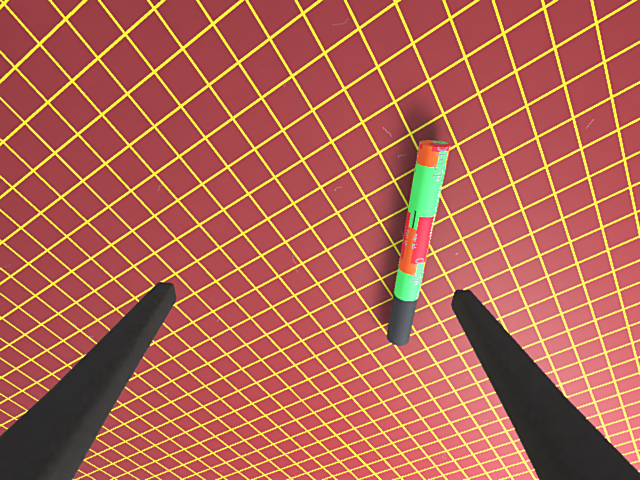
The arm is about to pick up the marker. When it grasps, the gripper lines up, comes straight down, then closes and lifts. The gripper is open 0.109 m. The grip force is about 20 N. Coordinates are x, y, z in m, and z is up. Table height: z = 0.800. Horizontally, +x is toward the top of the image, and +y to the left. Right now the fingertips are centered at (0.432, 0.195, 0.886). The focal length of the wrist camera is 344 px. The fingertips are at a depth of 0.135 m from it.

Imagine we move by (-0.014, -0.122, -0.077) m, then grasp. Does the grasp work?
No.

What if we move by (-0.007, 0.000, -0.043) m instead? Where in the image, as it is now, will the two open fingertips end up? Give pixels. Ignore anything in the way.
(209, 250) and (422, 256)

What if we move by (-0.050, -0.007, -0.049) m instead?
(235, 309) and (421, 313)

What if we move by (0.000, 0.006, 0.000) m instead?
(159, 291) and (437, 298)

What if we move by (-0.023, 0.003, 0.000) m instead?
(178, 335) and (434, 340)

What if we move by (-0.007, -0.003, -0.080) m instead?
(232, 219) and (412, 224)

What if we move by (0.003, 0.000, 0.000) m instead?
(173, 286) and (453, 292)
